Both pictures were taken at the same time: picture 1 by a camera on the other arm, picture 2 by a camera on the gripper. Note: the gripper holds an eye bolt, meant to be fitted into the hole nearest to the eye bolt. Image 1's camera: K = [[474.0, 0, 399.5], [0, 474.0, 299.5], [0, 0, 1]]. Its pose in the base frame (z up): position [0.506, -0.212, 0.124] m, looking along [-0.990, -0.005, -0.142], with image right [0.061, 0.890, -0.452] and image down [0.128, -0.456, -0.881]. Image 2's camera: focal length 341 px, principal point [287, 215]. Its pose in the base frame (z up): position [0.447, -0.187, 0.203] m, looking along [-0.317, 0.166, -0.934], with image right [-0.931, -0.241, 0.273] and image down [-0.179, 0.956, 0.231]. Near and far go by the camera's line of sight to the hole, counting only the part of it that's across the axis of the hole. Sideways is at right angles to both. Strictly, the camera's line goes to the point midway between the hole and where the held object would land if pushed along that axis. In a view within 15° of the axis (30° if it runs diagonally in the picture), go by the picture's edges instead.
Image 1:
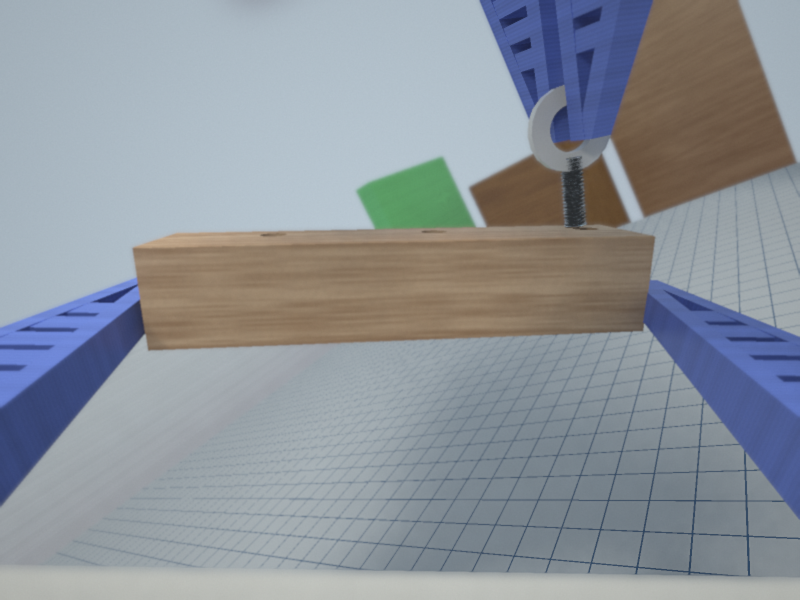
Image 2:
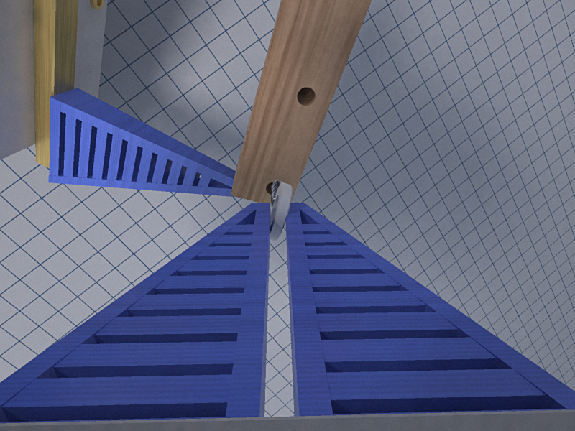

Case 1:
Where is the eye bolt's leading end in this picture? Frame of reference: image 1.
[575, 225]
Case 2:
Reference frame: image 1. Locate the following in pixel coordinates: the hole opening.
[585, 228]
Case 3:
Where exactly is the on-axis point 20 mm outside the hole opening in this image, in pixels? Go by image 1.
[596, 110]
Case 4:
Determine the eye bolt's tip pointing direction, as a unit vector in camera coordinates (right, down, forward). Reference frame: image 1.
[0.18, 0.93, 0.31]
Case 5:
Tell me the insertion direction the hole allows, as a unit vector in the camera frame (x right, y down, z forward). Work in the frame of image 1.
[0.01, 0.97, 0.26]
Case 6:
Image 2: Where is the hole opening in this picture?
[273, 188]
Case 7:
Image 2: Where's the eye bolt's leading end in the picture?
[278, 186]
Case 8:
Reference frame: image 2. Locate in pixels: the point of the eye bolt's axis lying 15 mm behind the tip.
[278, 208]
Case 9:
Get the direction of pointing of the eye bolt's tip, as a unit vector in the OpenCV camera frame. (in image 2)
[-0.03, -0.44, 0.90]
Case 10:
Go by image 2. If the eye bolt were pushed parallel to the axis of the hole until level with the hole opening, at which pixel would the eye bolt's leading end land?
[278, 185]
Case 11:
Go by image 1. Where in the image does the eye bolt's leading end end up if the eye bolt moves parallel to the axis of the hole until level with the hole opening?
[575, 228]
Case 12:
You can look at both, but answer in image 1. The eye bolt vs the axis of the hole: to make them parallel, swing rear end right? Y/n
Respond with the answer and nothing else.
Yes
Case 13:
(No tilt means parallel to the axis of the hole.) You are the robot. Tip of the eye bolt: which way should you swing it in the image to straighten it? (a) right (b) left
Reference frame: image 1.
b
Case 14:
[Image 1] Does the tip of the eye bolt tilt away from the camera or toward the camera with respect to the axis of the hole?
Away
